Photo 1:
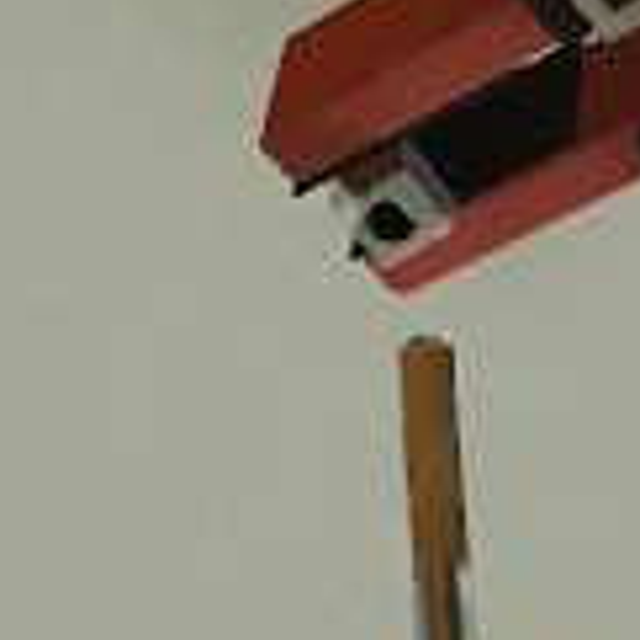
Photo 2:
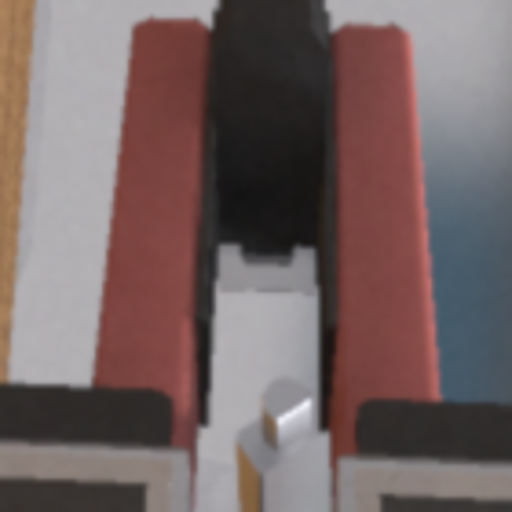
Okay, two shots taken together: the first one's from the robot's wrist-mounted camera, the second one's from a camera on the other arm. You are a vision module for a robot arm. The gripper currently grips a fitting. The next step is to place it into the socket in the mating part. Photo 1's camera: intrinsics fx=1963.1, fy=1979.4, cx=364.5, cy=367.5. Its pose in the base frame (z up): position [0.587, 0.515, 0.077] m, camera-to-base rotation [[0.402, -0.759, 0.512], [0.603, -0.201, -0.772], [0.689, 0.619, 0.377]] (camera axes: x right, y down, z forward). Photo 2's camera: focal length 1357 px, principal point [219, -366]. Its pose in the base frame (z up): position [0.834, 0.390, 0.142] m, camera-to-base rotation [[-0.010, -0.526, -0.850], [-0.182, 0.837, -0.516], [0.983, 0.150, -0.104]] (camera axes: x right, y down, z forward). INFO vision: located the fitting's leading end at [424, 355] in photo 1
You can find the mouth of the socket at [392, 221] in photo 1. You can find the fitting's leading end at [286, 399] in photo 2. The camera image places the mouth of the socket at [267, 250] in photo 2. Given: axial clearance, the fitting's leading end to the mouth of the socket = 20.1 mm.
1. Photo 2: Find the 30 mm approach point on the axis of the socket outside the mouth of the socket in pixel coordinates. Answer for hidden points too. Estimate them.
[264, 428]
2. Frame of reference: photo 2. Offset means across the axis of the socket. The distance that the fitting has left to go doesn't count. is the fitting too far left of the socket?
no
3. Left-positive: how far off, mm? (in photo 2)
-2.2 mm
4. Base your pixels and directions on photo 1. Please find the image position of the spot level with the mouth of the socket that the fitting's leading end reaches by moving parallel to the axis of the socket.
[426, 223]
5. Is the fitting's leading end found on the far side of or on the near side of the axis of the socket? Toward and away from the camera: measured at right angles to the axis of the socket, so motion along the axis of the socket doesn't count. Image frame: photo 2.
Near side
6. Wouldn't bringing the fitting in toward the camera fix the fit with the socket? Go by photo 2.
No
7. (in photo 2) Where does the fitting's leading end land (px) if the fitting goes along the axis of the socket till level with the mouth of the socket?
[290, 276]
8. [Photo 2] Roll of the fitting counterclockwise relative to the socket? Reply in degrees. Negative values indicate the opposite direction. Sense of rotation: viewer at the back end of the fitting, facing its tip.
-35
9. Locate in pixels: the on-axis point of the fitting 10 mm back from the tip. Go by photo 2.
[285, 460]
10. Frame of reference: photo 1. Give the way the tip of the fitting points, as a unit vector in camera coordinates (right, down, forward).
[-0.02, -0.61, 0.79]
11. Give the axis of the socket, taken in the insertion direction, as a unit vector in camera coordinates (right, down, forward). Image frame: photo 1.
[0.03, -0.64, 0.77]
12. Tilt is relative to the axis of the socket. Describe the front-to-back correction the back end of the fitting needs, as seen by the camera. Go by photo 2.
Leaning away from the camera
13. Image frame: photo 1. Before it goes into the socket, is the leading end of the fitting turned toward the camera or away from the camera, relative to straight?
away
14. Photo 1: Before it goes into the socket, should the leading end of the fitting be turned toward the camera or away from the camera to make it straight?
toward
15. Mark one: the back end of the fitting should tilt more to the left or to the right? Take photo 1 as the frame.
left
